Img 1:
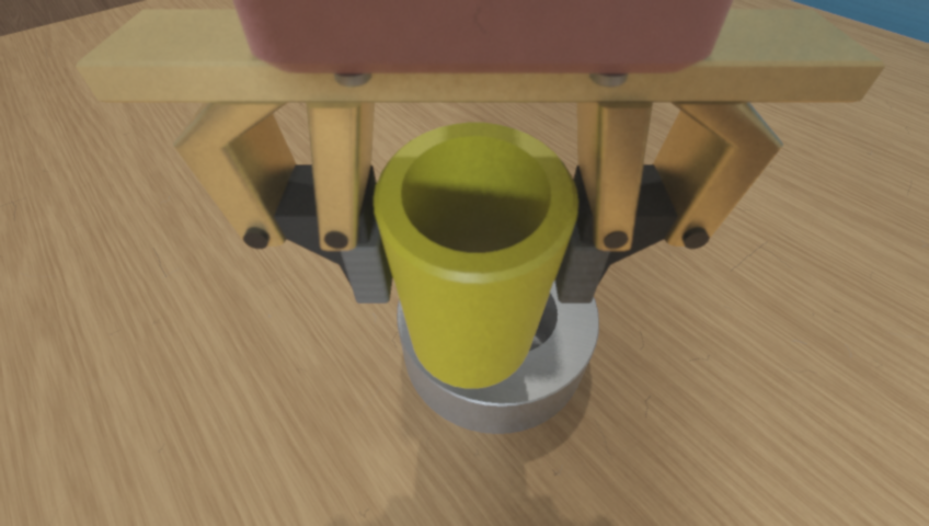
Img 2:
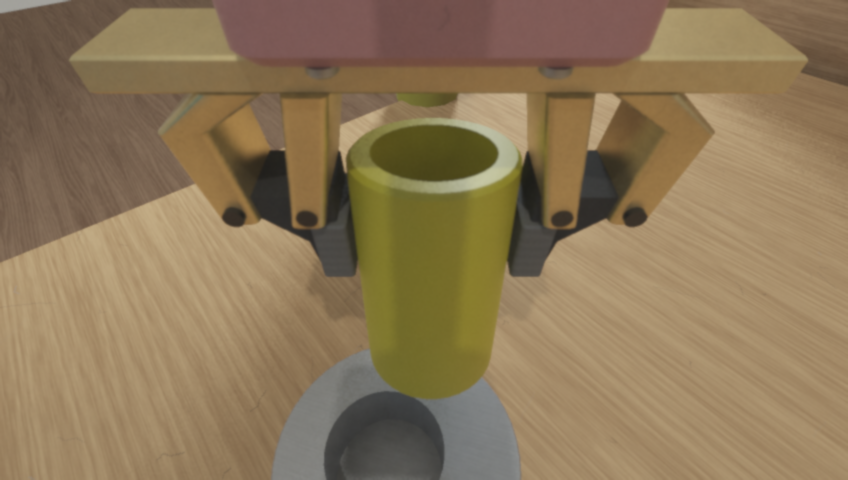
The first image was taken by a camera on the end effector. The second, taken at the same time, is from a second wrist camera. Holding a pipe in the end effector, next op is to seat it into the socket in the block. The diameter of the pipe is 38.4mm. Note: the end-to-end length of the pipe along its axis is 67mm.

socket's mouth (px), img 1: [507, 309]
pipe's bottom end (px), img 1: [471, 327]
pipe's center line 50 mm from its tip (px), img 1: [474, 239]
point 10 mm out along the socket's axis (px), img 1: [509, 294]
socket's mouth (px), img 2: [384, 450]
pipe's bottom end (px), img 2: [430, 343]
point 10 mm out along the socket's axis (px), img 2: [382, 439]
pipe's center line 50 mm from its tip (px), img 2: [432, 213]
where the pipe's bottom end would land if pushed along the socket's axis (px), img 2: [429, 379]
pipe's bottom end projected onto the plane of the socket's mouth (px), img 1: [470, 365]
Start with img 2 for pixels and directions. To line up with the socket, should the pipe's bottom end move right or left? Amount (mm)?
left, 17 mm
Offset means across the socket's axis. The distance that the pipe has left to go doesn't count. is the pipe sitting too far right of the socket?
yes
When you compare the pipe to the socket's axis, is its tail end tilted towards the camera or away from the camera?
away
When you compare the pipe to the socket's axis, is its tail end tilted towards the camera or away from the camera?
away
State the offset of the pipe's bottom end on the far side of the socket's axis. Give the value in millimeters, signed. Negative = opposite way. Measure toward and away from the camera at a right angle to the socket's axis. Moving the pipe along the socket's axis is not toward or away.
22
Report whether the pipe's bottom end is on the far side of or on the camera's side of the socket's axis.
far side
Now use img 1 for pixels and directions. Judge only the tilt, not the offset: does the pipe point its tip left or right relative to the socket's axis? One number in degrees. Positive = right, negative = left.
-1
